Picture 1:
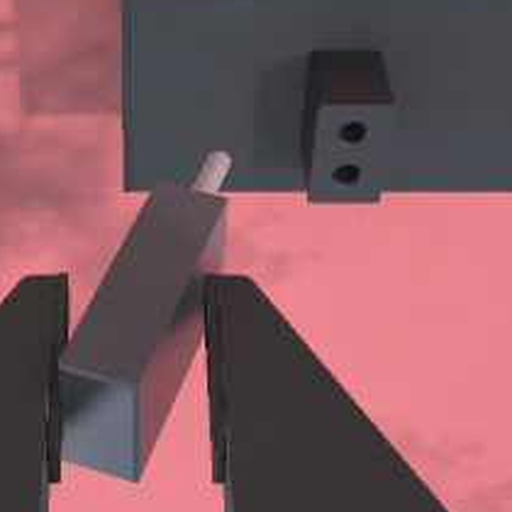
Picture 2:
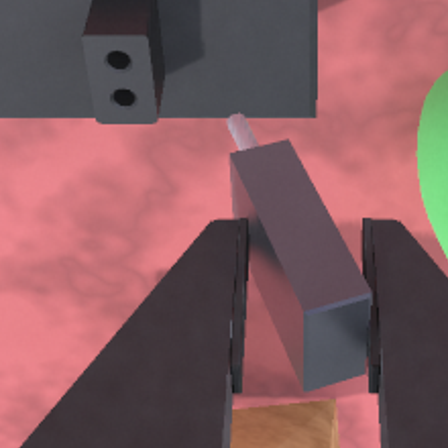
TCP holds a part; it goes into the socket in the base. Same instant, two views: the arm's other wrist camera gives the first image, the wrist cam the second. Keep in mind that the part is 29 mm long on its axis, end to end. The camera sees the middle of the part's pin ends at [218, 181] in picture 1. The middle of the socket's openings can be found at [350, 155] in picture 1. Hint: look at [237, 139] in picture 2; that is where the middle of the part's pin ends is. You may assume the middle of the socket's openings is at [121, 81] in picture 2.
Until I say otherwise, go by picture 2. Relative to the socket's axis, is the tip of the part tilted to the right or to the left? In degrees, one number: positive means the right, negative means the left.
-20
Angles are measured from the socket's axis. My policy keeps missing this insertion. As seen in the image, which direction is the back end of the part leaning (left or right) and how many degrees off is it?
Right, 20 degrees
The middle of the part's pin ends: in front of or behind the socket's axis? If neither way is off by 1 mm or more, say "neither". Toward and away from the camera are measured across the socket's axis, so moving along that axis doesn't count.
neither
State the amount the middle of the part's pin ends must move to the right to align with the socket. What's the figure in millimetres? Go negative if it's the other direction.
-13
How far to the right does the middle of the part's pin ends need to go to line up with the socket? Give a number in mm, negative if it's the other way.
-13
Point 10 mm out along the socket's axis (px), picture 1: [364, 229]
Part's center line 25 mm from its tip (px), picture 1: [116, 389]
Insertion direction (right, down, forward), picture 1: [0.00, -0.67, 0.74]
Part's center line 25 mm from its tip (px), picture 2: [322, 314]
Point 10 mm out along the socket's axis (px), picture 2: [108, 142]
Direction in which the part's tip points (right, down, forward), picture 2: [-0.35, -0.63, 0.69]
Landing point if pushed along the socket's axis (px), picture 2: [239, 99]
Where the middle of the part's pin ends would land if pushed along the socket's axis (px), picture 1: [214, 134]
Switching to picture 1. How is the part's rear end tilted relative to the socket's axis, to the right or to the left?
Left
